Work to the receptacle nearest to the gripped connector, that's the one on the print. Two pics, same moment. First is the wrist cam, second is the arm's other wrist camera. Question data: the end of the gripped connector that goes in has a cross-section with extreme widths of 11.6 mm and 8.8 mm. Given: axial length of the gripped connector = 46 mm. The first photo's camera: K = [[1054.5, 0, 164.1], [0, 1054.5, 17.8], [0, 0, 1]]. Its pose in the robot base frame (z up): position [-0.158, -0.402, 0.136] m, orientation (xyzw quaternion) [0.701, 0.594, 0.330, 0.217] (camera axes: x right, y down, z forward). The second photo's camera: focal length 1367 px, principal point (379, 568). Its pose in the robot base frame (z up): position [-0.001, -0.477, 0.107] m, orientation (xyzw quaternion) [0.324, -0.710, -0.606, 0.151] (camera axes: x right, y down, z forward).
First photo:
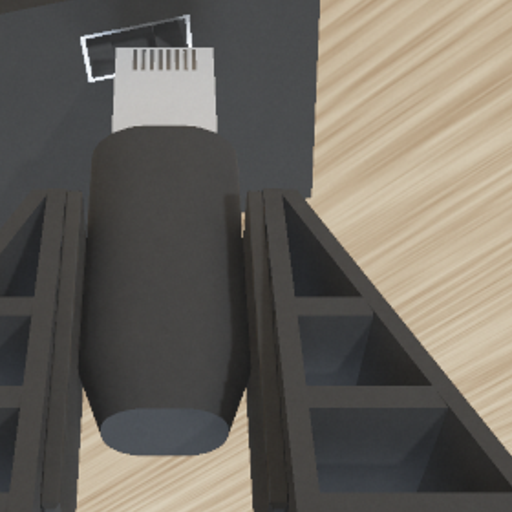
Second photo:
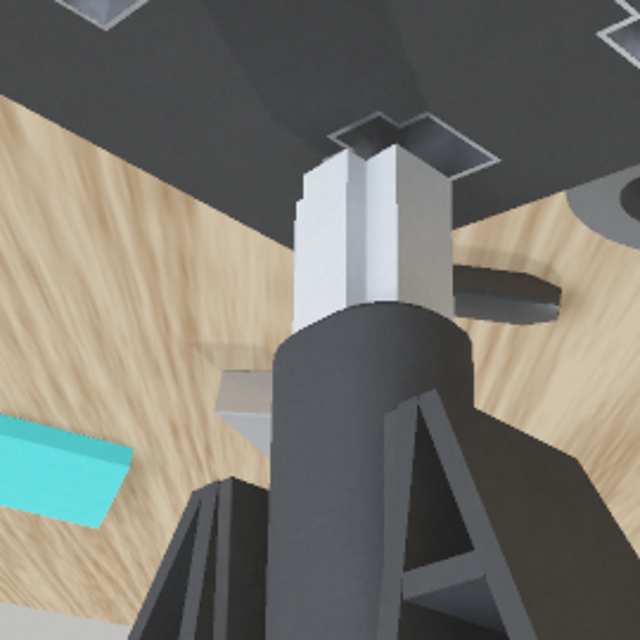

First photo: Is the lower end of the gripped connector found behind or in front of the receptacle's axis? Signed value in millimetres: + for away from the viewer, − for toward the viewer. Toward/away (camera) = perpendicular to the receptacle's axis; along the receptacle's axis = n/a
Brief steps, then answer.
The first photo: leading end at (164, 65), receptacle at (138, 48)
The second photo: leading end at (372, 188), receptacle at (409, 159)
Let g be the gap along the axis, d the offset away from the first photo's camera, and s the offset to the right in the first photo
s ≈ 2.6 mm
In the first photo it looks 2.8 mm out along the axis: 0.74 g + 0.67 d - 0.01 s = 2.8
In the second photo it looks 2.9 mm out along the axis: 0.87 g - 0.25 d + 0.42 s = 2.9
Solving: g = 2.5 mm, d = 1.5 mm
So: 1.5

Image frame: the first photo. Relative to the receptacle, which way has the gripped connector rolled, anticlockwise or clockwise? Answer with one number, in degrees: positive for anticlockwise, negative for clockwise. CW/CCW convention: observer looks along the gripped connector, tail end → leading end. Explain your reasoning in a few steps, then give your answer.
Across its leading end, its midline runs from (117, 65) to (212, 65)
Matched to the receptacle, that would run from (117, 68) to (212, 63)
So it's rolled about 5° clockwise
So: -5

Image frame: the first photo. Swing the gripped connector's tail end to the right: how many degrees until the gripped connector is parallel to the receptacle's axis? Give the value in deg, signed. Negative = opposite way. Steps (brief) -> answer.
Leading end at (164, 65)
30 mm back along its center line: (164, 277)
If it were straight, that would be at (224, 278)
The difference has a component of 57.3 px to the left
At about 9.82 px/mm, that's 57.3 / 9.82 = 5.8 mm
Its tail end leans asin(5.8 / 30) = 11° that way, so its leading end points to the right
So: 11

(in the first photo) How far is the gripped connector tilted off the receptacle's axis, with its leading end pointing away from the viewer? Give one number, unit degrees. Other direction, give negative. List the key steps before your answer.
If it were straight, the gripped connector would be seen about 49° from end-on
It's seen about 45° from end-on
Its tail end leans 49 - 45 = 4° toward the viewer, so its leading end points away from the viewer
So: 4

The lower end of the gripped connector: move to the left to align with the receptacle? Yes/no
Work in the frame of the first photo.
Yes
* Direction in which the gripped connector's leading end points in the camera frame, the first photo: [0.00, -0.68, 0.73]
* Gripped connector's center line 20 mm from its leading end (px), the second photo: (372, 405)
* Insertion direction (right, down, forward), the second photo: [0.18, -0.96, 0.22]
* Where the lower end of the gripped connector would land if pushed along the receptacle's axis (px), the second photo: (377, 162)
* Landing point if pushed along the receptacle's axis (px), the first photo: (160, 51)
